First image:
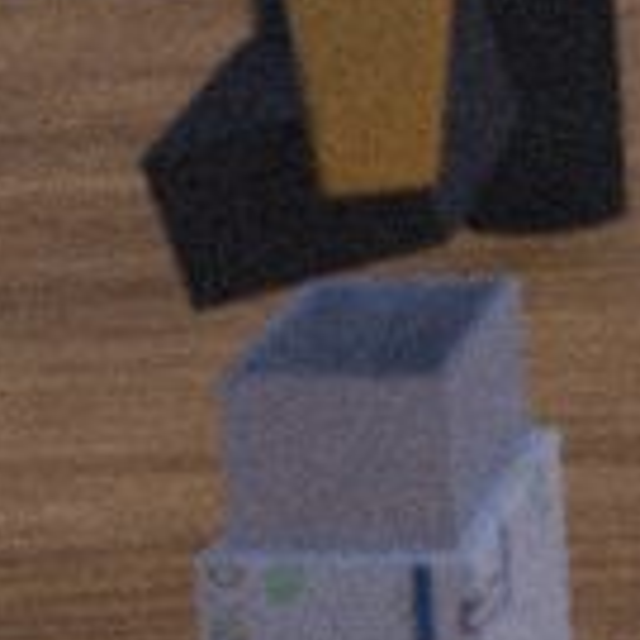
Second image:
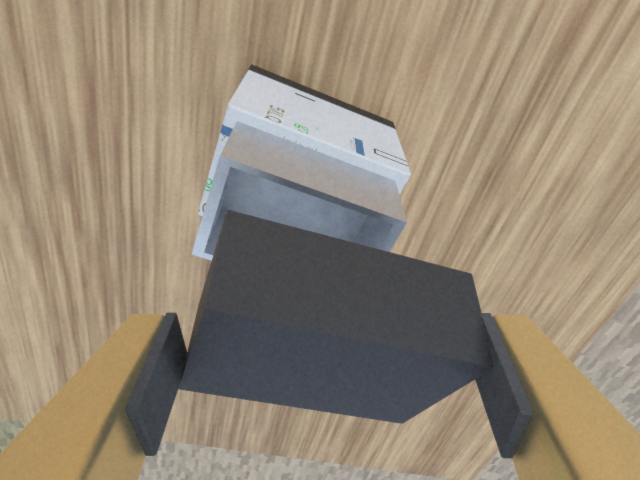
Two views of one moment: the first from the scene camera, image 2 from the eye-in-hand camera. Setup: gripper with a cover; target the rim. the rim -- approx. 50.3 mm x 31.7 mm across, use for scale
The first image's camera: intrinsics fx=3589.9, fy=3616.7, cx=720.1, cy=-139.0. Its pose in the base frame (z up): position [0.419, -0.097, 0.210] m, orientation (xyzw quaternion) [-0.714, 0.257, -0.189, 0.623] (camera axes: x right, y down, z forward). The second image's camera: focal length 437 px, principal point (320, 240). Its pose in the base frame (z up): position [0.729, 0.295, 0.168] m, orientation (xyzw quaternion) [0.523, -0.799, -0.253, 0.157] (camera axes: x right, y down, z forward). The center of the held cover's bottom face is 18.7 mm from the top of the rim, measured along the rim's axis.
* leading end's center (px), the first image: (365, 211)
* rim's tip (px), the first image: (374, 325)
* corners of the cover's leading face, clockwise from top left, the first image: (290, 180), (520, 116), (449, 245), (194, 315)
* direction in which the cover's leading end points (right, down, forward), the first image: [0.30, 0.93, 0.19]
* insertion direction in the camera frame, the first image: [0.05, 0.99, 0.15]
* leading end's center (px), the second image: (327, 288)
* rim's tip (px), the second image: (296, 239)
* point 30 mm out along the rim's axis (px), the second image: (288, 318)
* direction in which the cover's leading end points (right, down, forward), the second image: [0.02, -0.76, 0.65]
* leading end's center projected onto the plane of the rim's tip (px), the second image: (327, 243)
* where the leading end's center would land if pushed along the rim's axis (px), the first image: (373, 342)
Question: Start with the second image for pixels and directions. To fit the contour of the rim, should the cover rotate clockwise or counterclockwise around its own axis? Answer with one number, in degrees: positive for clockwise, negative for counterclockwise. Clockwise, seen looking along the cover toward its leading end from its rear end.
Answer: 1.0
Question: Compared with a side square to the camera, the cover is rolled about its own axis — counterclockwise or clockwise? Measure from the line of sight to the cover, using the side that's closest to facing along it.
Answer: clockwise
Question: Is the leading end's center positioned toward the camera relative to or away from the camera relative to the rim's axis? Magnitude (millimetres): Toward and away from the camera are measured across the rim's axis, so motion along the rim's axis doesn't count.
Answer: away, 0.8 mm
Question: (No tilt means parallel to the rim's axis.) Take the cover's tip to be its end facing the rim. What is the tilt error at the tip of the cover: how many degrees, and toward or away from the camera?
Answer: 15.2° toward the camera
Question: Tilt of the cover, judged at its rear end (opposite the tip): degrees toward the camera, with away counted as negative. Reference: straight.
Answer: -15.2°
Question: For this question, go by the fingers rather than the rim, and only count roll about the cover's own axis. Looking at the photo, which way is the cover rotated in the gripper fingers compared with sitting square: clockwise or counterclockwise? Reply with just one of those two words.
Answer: clockwise
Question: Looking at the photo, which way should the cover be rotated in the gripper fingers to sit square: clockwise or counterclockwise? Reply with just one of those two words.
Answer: counterclockwise
